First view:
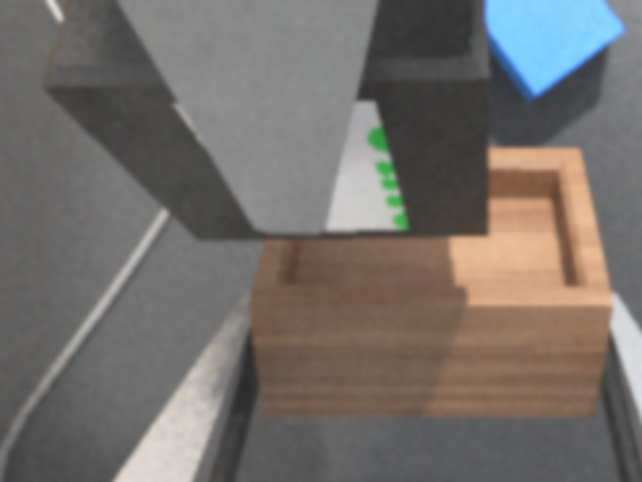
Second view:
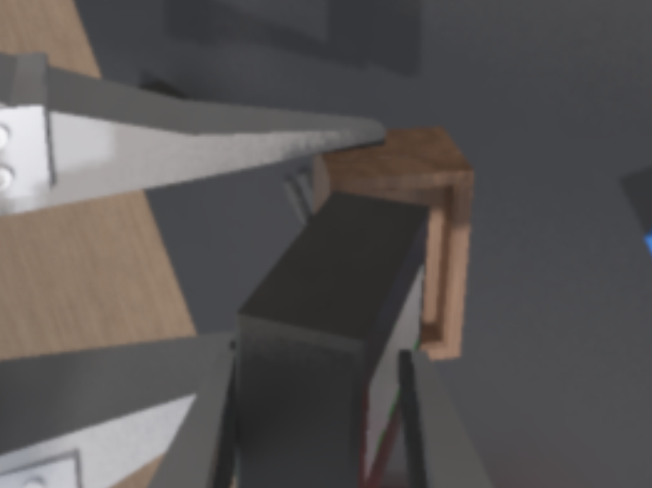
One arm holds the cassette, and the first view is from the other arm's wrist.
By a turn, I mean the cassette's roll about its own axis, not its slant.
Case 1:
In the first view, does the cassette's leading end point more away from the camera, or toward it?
Away
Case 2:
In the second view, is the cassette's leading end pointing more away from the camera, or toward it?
Away
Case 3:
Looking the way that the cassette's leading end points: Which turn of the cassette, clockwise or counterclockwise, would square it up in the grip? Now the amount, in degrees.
Counterclockwise, 0.9 deg
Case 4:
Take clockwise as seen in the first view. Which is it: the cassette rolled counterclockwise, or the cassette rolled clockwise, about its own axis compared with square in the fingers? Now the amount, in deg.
Clockwise, 0.9 deg
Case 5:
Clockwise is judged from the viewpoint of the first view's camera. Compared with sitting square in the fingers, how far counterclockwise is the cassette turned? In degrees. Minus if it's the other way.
-0.9
